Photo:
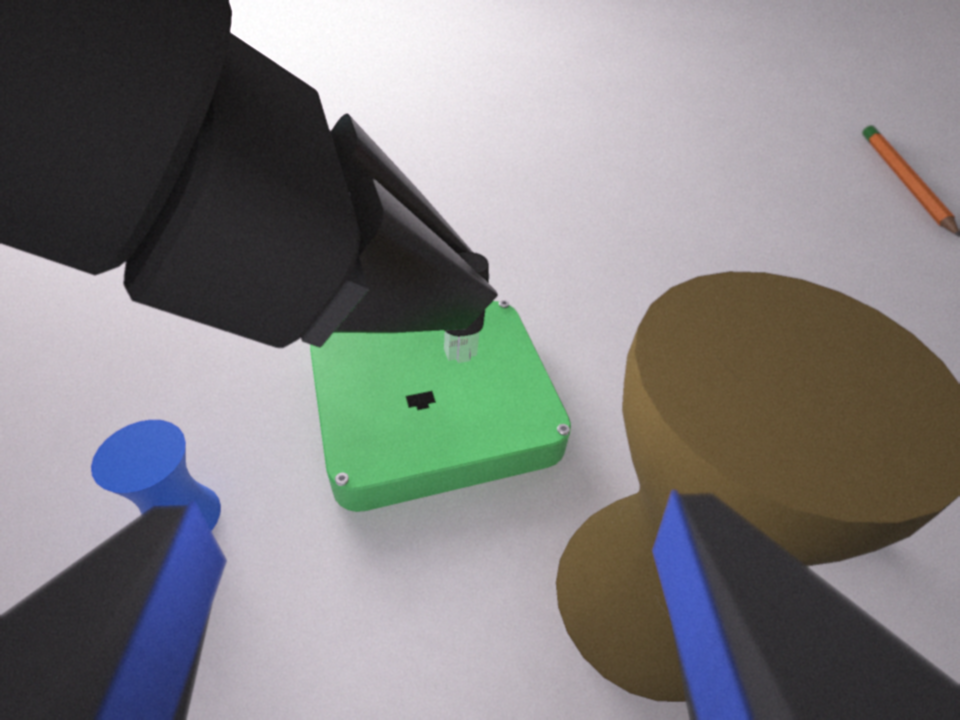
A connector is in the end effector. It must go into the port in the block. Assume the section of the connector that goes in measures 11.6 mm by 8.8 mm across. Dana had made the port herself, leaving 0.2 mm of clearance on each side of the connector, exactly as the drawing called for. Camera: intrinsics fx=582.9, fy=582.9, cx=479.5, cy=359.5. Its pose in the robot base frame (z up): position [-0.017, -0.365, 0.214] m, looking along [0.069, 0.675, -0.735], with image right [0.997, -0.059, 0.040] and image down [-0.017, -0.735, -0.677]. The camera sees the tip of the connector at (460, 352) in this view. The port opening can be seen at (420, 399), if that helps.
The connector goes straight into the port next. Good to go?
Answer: Not yet. Swing the connector's back end 2° left, pivoting on its tip. Move the connector 17 mm left. Then slide it straight in.
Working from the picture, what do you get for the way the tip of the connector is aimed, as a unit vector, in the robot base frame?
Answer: [-0.04, -0.01, -1.00]
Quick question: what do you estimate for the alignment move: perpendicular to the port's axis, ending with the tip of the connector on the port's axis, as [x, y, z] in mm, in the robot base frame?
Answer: [-16.6, 0.2, 0.0]
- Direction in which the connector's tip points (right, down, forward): [-0.08, 0.68, 0.73]
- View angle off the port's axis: 39°
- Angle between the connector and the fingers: 52°
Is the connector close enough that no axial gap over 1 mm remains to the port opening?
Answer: No
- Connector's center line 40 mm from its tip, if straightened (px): (462, 272)
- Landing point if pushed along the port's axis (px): (459, 398)
